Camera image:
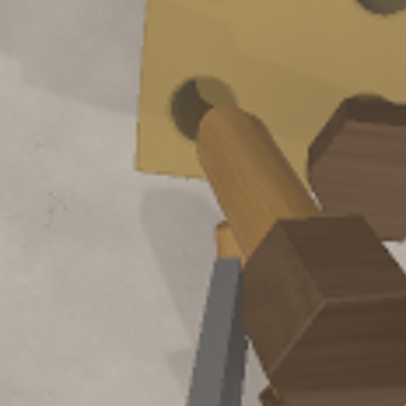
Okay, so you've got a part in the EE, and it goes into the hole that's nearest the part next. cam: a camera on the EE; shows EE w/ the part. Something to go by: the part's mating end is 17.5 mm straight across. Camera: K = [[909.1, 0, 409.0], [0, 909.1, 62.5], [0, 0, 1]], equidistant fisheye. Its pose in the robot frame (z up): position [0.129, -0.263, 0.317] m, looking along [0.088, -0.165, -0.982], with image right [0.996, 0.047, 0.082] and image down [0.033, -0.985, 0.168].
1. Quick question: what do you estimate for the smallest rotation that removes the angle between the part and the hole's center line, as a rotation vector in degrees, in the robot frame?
[-10, -19, 0]
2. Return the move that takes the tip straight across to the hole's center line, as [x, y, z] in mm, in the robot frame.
[-8.2, -2.1, 0.0]
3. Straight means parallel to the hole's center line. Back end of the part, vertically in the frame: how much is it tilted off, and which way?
10.5°, down
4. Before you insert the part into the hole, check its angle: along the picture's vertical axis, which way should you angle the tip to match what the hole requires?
Down
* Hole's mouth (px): [203, 112]
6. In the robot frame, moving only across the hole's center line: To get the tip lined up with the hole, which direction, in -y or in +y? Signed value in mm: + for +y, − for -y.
-2.1
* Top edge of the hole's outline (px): [202, 78]
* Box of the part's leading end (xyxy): [199, 105, 246, 149]
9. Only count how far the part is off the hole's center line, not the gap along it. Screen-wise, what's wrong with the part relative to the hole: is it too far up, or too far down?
It's too far up on the screen.
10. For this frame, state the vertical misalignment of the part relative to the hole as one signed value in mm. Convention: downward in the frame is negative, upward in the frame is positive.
+1.7 mm
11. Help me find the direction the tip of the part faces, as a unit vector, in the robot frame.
[-0.33, 0.17, -0.93]
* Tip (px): [223, 127]
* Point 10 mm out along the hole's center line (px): [198, 120]
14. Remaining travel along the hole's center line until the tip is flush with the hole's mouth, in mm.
Hard to tell from this far: about 17 to 43 mm. A closer look would settle it.
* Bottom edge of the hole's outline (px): [205, 144]
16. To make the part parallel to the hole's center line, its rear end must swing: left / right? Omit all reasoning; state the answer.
Left
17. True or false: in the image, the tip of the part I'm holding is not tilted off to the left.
False
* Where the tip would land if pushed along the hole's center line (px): [234, 105]
